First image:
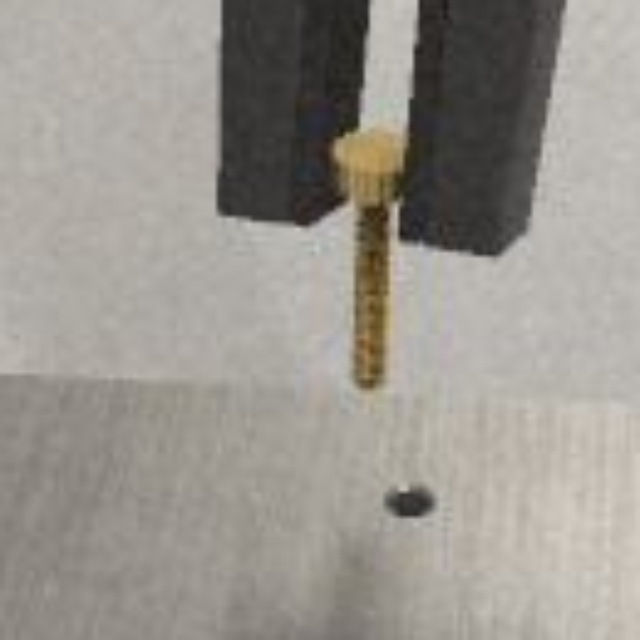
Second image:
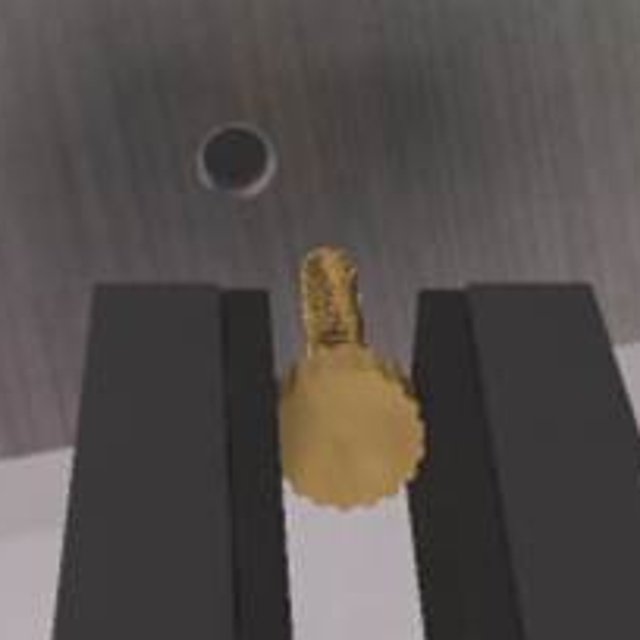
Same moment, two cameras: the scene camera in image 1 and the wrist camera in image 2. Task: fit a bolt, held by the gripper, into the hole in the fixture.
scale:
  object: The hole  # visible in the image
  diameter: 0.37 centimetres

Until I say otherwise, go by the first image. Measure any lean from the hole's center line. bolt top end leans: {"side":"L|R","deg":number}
{"side":"R","deg":2}
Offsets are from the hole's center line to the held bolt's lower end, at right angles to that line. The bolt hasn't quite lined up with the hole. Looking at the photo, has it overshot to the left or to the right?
It has overshot to the left.
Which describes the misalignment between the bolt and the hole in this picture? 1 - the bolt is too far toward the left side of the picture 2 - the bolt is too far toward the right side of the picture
1
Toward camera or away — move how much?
4.8 mm toward the camera.
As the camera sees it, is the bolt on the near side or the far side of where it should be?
the far side
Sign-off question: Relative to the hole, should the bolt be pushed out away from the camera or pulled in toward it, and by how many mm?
In toward the camera, 4.8 mm
